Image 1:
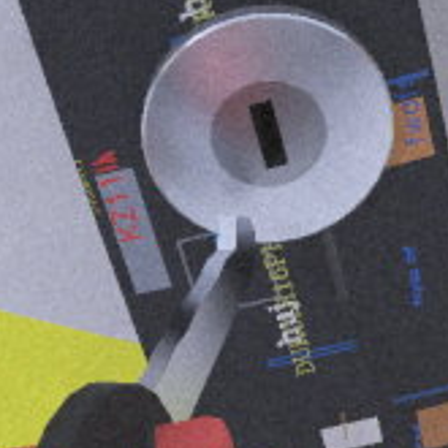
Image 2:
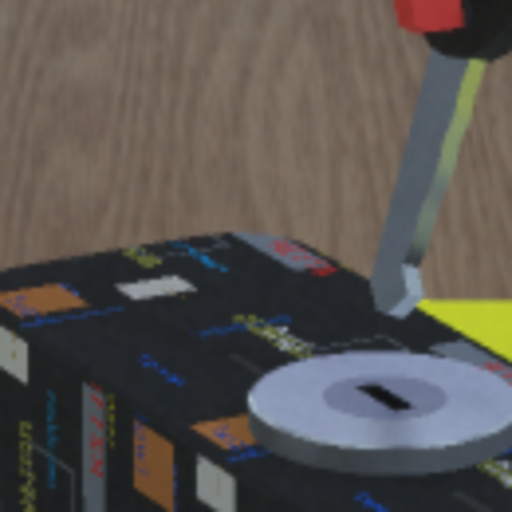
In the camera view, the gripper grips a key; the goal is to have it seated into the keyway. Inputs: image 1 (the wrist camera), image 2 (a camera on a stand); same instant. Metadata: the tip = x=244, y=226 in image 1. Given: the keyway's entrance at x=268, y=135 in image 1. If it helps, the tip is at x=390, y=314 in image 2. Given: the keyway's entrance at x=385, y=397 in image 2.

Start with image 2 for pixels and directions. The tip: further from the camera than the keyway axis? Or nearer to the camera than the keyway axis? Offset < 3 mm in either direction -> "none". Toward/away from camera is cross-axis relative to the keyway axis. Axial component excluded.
Further
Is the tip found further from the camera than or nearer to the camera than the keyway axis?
Further
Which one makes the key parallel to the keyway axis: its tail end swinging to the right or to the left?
Left
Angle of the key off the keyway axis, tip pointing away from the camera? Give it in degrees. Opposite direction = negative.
-16
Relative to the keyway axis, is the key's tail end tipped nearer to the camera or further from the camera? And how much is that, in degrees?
16° further
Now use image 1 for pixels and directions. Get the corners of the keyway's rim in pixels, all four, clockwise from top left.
x=248, y=105, x=271, y=99, x=288, y=163, x=266, y=169
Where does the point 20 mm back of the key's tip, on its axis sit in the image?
x=190, y=343
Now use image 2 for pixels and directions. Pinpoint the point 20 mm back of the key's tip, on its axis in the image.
x=434, y=147
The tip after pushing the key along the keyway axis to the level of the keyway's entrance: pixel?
x=389, y=369
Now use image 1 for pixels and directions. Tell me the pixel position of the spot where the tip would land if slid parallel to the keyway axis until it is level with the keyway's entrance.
x=243, y=199
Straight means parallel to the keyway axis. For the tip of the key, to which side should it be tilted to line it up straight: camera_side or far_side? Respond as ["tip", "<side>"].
["tip", "far_side"]
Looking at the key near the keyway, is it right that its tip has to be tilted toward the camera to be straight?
No
